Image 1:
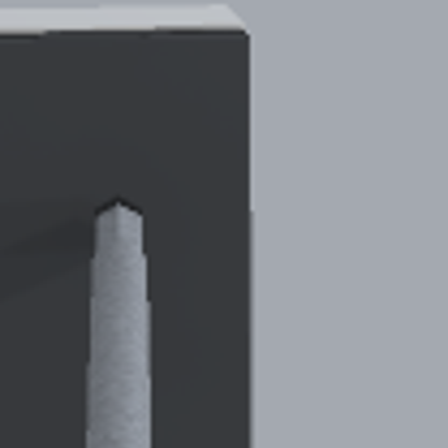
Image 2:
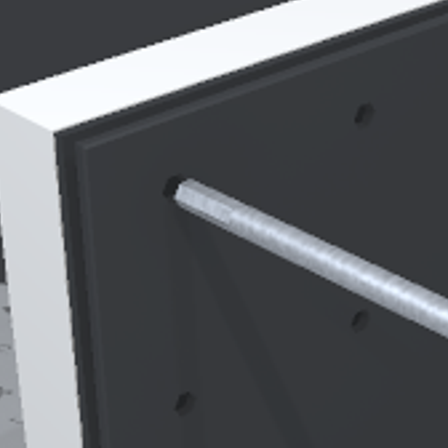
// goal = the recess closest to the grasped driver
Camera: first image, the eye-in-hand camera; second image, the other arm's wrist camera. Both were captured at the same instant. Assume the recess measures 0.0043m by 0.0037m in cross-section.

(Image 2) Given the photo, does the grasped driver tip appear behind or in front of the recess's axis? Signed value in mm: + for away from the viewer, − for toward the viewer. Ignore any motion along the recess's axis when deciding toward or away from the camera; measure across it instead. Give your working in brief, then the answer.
Tip at (184, 192), recess at (175, 188)
Gap along the axis ≈ 1.7 mm
Pushed straight in, it lands at (176, 188)
Its miss has a component of 0.6 px away from the viewer
Scale that way ≈ 5.45 px/mm
Offset = 0.6 / 5.45 = 0.1 mm
Final answer: +0.1
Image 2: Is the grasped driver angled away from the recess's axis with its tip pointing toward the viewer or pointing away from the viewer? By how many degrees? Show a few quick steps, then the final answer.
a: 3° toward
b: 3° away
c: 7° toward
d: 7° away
Tip at (184, 192)
30 mm back along its center line: (361, 277)
If it were straight, that would be at (343, 271)
The difference has a component of 19.6 px away from the viewer
At about 5.35 px/mm, that's 19.6 / 5.35 = 3.7 mm
Its rear end leans asin(3.7 / 30) = 7° that way, so its tip points toward the viewer
Final answer: c
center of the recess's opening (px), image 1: (118, 223)
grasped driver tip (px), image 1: (119, 228)
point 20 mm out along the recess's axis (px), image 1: (136, 269)
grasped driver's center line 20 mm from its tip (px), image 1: (119, 305)
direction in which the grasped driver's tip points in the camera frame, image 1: [-0.01, -0.39, 0.92]
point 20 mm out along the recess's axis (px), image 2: (276, 238)
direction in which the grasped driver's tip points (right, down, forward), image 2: [-0.67, -0.38, 0.63]
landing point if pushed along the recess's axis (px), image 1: (118, 225)
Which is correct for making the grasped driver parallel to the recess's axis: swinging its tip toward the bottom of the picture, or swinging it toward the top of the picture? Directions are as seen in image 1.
down
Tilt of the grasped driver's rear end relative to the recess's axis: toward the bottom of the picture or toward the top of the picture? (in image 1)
down
